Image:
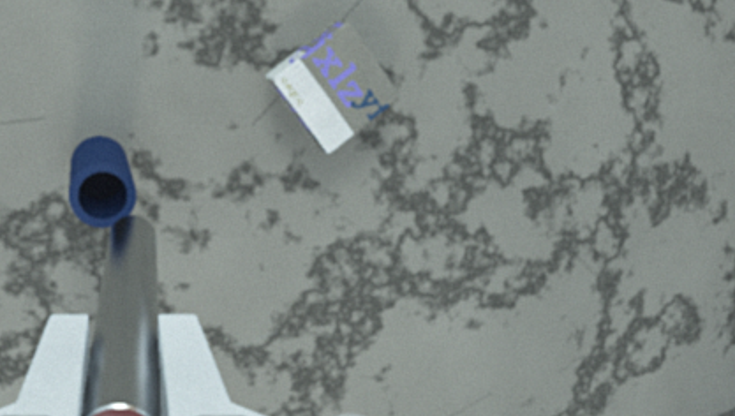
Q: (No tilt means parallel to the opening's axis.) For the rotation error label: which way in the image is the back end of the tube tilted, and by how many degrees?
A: Left, 5°
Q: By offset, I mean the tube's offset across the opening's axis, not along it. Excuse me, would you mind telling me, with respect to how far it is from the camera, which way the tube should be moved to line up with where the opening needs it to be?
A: Nearer the camera
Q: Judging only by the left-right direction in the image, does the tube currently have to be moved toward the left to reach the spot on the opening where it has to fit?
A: Yes
